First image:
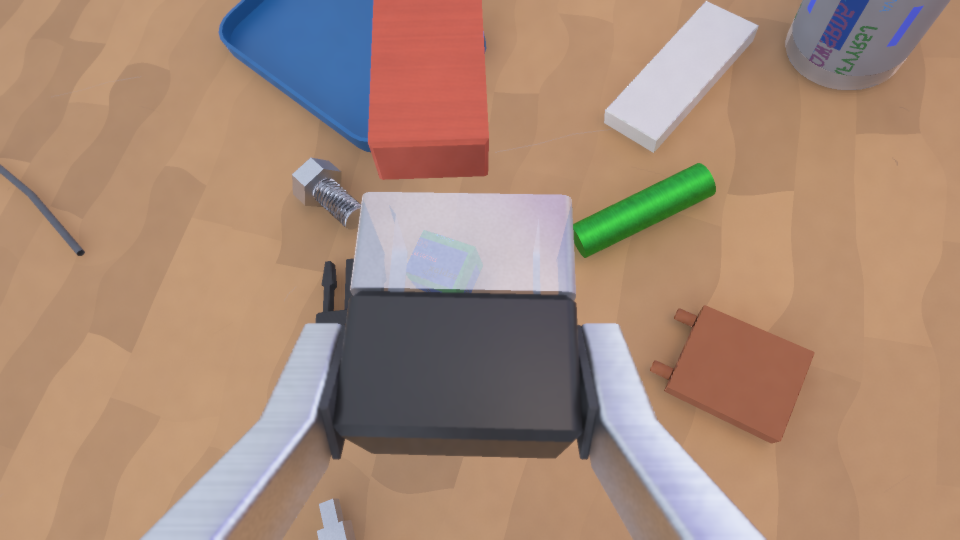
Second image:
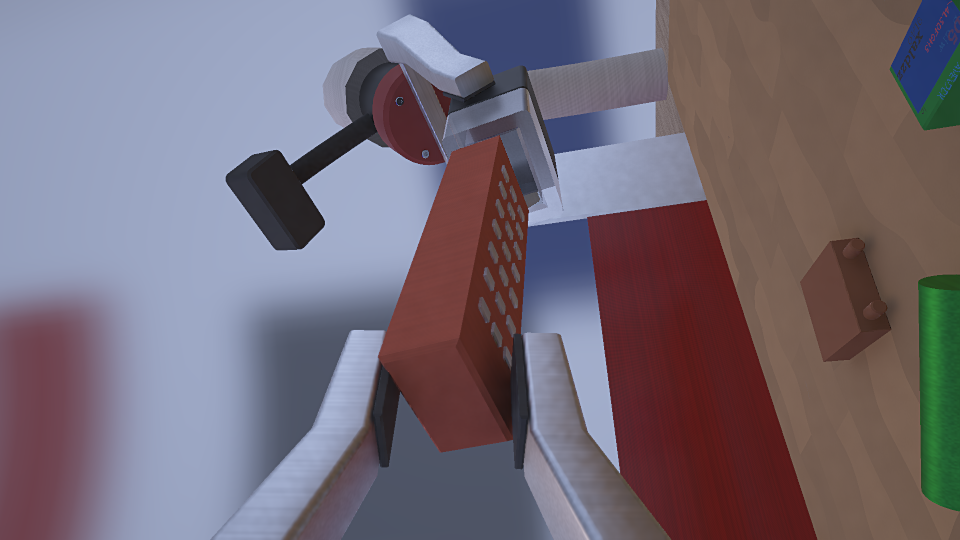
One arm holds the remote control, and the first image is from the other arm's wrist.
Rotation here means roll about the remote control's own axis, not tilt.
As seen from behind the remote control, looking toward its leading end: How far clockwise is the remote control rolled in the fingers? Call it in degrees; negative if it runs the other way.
-23
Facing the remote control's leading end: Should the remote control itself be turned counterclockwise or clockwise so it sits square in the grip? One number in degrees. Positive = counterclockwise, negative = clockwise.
23
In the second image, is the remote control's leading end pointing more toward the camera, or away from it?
away
